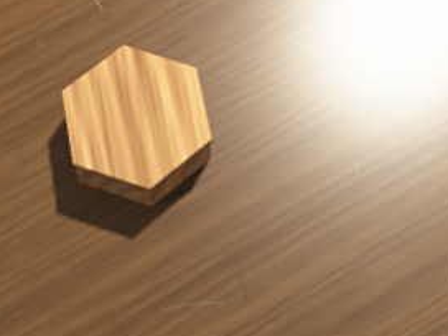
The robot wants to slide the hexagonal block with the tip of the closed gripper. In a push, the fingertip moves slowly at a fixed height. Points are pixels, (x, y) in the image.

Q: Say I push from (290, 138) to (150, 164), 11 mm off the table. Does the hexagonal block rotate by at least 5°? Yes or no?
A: Yes
